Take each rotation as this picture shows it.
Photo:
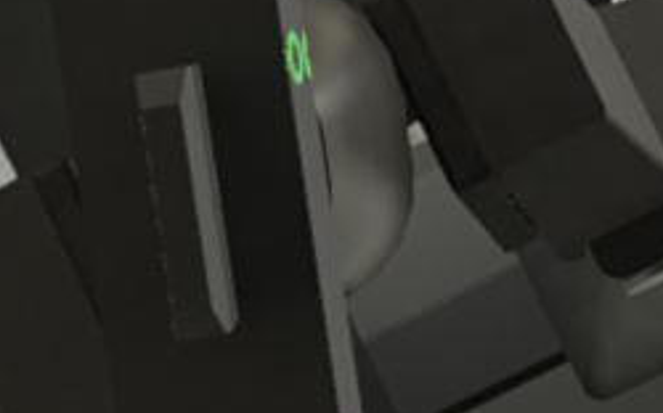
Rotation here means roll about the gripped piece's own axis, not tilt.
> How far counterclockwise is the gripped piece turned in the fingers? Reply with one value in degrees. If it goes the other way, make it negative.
-18
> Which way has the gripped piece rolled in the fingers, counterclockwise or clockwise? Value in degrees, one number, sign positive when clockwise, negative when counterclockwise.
18
